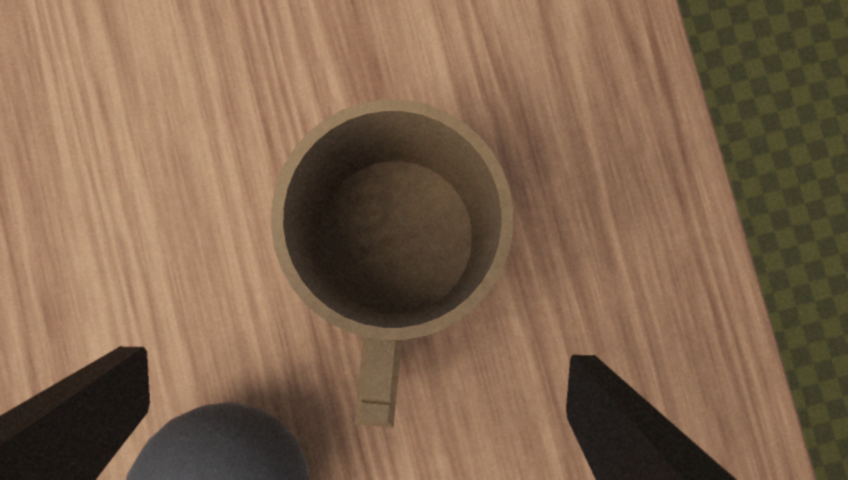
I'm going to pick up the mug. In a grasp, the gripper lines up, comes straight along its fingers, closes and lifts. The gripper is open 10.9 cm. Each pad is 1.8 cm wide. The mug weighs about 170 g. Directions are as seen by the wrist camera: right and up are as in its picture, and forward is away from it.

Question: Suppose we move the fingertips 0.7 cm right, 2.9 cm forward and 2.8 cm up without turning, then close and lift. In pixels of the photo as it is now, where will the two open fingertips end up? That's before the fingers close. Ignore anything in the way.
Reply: (216, 263) and (569, 271)

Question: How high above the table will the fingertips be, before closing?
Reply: 6.6 cm

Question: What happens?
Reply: It's held firmly, and lifts cleanly.

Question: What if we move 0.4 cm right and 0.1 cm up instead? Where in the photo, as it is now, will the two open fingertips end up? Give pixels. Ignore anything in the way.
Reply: (165, 372) and (583, 379)

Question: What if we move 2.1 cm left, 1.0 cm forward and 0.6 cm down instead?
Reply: (91, 389) and (486, 396)
